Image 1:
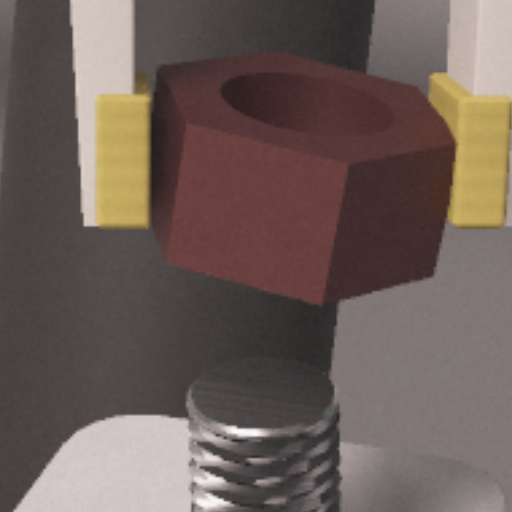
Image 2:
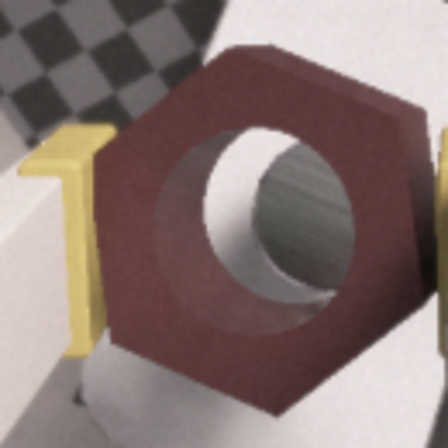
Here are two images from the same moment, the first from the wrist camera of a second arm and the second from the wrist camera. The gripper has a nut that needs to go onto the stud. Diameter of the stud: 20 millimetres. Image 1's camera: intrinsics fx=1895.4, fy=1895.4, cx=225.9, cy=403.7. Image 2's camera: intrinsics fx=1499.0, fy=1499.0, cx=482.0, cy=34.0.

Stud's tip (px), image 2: x=328, y=215
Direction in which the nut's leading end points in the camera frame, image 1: [-0.15, 0.87, 0.46]
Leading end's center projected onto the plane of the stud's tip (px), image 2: x=305, y=196

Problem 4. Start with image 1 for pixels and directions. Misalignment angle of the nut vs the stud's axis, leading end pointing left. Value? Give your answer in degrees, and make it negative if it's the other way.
10

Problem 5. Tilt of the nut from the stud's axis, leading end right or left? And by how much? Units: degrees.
10 degrees left
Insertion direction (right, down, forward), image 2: [-0.06, 0.04, 1.00]
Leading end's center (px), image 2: x=294, y=210
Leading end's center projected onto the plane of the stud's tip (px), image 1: x=287, y=399
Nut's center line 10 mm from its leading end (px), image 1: x=297, y=160
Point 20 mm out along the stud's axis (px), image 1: x=259, y=249
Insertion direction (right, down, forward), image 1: [0.03, 0.85, 0.52]

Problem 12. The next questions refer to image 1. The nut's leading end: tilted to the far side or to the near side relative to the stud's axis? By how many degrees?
3 degrees to the near side

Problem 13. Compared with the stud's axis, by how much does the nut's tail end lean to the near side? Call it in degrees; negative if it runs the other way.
-3
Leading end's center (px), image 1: x=283, y=238
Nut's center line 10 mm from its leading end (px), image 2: x=271, y=222

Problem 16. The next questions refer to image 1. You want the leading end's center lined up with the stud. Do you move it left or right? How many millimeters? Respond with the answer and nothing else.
3.0 mm left

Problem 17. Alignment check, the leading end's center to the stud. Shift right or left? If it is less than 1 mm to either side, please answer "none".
Left
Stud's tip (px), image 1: x=262, y=391
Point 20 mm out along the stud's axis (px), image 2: x=321, y=229

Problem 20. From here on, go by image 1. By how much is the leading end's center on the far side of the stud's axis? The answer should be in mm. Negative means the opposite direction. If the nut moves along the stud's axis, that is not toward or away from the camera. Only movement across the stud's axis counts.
-2.1

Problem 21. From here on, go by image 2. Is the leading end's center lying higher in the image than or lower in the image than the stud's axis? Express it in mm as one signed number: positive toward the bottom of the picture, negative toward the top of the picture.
-2.3

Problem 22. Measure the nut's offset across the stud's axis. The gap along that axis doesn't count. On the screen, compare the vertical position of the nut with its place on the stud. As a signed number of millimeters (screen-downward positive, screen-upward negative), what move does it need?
+2.3 mm
